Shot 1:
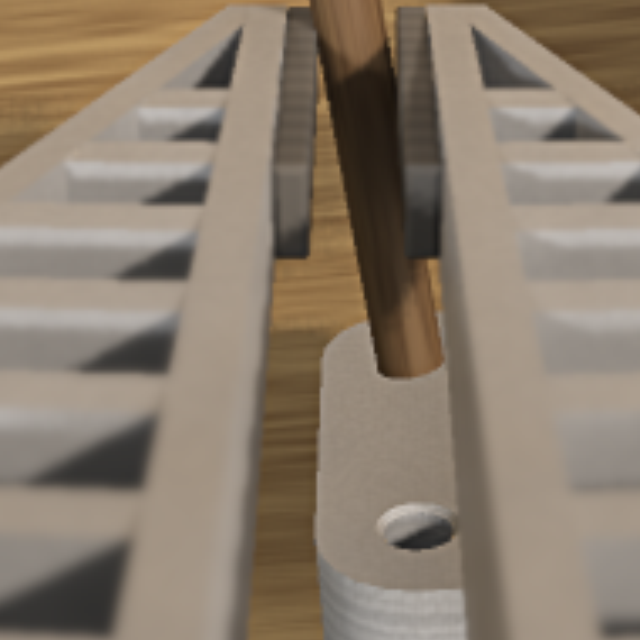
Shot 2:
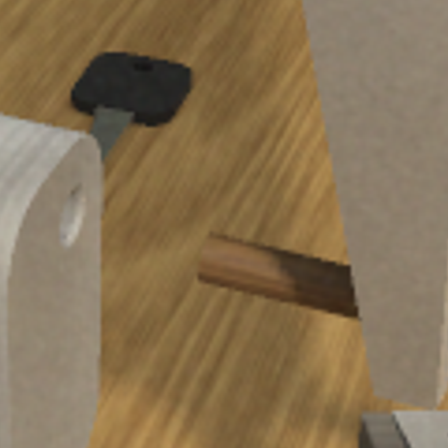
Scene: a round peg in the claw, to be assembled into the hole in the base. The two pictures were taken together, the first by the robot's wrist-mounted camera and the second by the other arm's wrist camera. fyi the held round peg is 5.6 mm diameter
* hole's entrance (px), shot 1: (418, 526)
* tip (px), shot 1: (410, 364)
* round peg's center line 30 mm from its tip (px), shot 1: (348, 19)
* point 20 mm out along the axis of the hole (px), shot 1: (407, 326)
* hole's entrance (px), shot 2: (72, 216)
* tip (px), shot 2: (204, 256)
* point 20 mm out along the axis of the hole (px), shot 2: (240, 256)
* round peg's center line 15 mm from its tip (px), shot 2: (337, 288)
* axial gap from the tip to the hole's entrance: 15.8 mm
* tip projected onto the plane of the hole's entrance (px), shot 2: (72, 224)
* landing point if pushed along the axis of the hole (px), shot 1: (418, 519)
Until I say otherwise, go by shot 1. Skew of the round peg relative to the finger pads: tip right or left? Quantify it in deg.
right, 10°
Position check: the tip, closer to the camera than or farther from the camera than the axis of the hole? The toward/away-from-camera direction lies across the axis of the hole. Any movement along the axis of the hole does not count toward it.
farther
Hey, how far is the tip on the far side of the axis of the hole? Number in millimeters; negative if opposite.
1.1
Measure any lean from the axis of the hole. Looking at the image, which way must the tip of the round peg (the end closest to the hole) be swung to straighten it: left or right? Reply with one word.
left
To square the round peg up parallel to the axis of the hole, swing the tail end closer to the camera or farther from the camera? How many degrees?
closer, 5°
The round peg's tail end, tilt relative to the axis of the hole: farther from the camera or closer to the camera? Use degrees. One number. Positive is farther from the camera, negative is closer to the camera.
5
